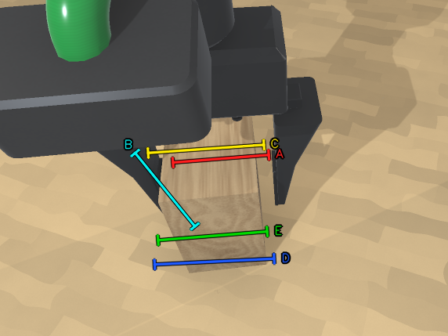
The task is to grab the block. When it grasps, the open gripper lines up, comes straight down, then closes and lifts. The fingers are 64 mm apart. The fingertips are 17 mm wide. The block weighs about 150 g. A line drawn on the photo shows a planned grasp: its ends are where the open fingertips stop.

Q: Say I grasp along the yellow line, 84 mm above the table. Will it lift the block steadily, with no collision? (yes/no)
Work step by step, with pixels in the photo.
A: Open fingertips: (148, 152) and (263, 144)
Way in: clear.
Between the pads: nothing. They close 3 mm short of it.
Answer: no
